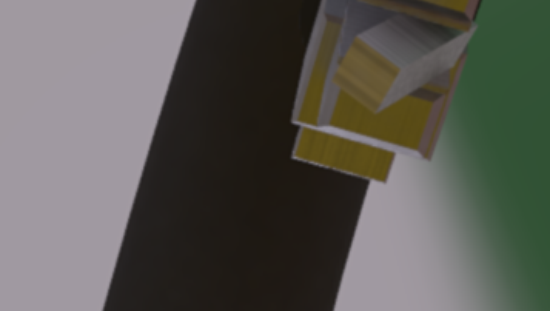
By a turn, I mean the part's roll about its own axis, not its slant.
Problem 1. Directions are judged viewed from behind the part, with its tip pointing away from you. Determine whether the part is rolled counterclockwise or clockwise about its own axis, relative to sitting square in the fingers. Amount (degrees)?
Counterclockwise, 11°

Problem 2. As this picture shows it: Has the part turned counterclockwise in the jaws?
No

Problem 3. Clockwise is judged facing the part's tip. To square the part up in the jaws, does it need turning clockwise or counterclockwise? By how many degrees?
Counterclockwise, 11°
